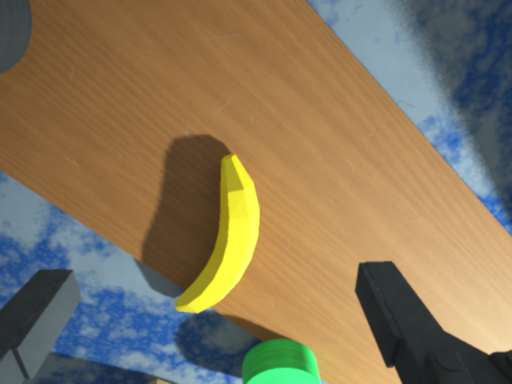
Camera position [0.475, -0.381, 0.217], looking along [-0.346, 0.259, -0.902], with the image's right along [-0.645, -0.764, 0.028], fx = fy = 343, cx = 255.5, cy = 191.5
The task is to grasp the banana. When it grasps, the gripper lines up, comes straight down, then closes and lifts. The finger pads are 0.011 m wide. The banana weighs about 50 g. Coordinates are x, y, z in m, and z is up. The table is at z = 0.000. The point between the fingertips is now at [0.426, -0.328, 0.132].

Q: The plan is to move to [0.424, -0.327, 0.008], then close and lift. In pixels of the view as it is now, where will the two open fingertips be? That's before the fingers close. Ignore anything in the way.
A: [164, 156] and [300, 154]

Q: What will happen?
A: It slips out of the fingers as they lift.

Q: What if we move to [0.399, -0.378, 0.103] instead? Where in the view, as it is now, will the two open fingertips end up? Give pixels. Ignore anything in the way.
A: [255, 204] and [482, 199]

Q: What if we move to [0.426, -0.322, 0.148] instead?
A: [36, 337] and [353, 328]

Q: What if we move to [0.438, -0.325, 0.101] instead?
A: [82, 218] and [309, 213]

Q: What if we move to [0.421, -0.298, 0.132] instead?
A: [34, 339] and [290, 332]
